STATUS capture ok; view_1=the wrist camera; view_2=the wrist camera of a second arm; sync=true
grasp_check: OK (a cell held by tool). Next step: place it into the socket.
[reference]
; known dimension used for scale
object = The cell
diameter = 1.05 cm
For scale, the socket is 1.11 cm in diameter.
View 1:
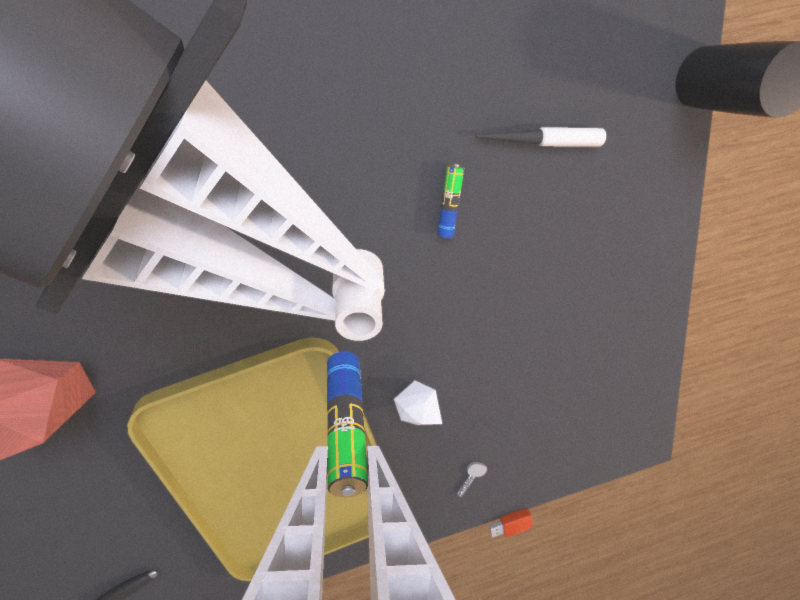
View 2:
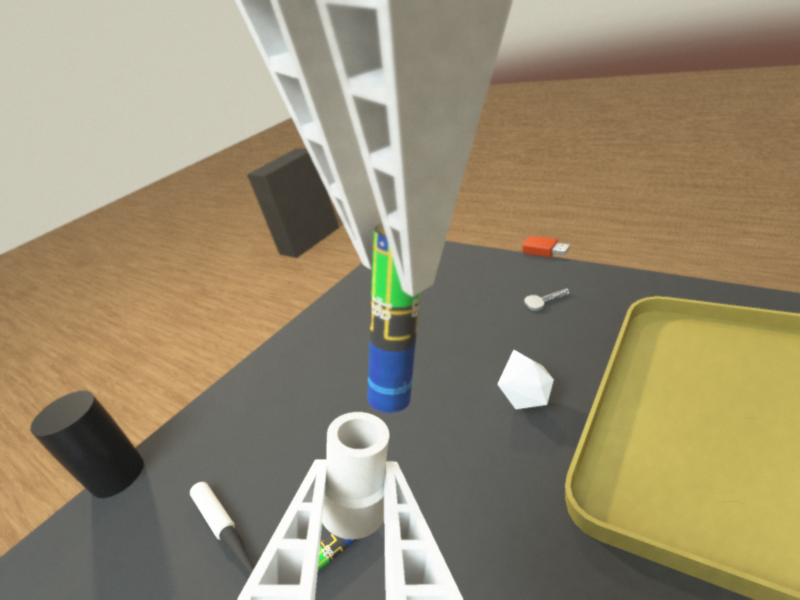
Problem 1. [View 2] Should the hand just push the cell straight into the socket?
Not yet. Move the cell 6.9 mm to the left and 0.7 mm away from the viewer. Then slide it straight in.
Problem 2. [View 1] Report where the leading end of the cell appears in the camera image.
(343, 361)
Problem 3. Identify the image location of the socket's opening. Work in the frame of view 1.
(359, 324)
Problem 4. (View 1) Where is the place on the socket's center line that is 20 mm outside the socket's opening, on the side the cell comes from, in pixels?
(359, 369)
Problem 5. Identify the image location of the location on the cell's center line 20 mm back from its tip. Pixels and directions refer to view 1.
(345, 412)
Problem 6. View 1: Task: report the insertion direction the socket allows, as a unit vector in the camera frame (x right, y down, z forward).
[-0.08, -0.67, 0.73]
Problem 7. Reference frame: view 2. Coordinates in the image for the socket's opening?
(358, 433)
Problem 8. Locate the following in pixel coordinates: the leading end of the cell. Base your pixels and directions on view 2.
(388, 399)
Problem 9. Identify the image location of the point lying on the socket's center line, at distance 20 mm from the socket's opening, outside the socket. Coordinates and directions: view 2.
(362, 371)
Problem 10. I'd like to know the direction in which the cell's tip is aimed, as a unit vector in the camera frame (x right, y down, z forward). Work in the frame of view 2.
[-0.07, 0.87, 0.48]
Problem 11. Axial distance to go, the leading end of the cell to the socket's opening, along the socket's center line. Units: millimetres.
12.6 mm
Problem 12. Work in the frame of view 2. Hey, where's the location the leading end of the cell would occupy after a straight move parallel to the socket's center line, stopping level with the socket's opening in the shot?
(384, 437)
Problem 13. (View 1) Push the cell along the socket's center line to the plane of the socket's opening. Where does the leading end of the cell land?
(343, 334)
